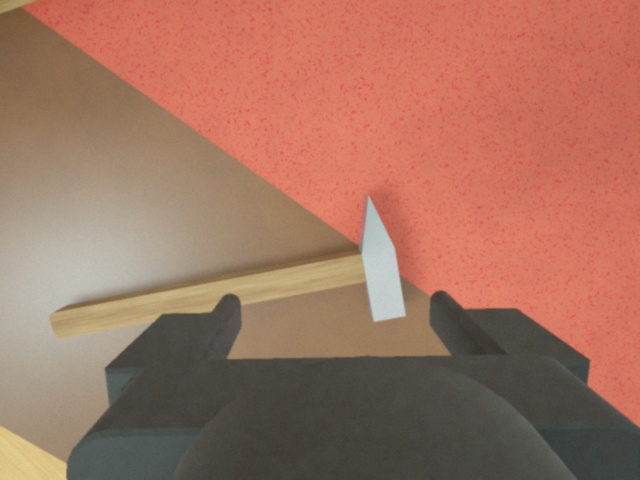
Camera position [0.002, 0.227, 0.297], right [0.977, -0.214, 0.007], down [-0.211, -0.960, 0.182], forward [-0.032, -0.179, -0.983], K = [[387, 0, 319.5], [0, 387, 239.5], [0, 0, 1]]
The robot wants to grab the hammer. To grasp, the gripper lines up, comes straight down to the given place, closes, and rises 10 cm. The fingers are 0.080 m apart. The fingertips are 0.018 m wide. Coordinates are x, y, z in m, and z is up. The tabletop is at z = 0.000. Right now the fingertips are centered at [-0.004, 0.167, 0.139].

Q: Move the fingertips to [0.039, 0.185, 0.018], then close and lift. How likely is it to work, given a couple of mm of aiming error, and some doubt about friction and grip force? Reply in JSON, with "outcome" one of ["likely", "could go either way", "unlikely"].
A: {"outcome": "could go either way"}

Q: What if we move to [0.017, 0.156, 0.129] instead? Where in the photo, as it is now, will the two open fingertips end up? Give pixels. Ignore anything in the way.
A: [294, 317] and [470, 314]

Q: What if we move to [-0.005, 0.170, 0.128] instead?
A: [242, 297] and [417, 295]

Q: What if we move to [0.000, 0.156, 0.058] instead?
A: [275, 281] and [400, 279]

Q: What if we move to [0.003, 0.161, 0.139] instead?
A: [261, 321] and [446, 318]

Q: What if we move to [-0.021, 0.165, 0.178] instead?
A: [170, 371] and [411, 367]

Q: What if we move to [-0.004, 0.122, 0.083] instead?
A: [279, 348] and [414, 346]

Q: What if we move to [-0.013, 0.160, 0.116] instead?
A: [236, 313] and [398, 310]

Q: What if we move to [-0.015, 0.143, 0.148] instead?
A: [225, 379] and [416, 375]
